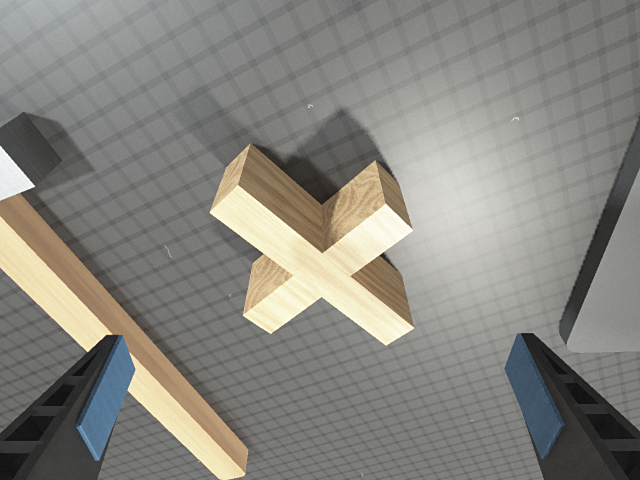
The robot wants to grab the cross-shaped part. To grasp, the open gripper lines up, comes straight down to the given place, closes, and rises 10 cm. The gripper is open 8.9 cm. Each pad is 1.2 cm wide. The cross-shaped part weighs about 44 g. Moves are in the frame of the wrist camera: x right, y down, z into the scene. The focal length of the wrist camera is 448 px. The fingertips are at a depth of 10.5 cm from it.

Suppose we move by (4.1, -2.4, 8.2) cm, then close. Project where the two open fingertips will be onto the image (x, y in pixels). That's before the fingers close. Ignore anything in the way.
(311, 245) and (525, 244)

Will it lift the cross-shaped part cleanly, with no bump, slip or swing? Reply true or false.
false

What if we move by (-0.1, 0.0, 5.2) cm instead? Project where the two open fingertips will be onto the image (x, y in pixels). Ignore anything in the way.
(190, 315) and (445, 314)

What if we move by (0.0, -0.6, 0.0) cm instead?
(129, 326) and (510, 325)
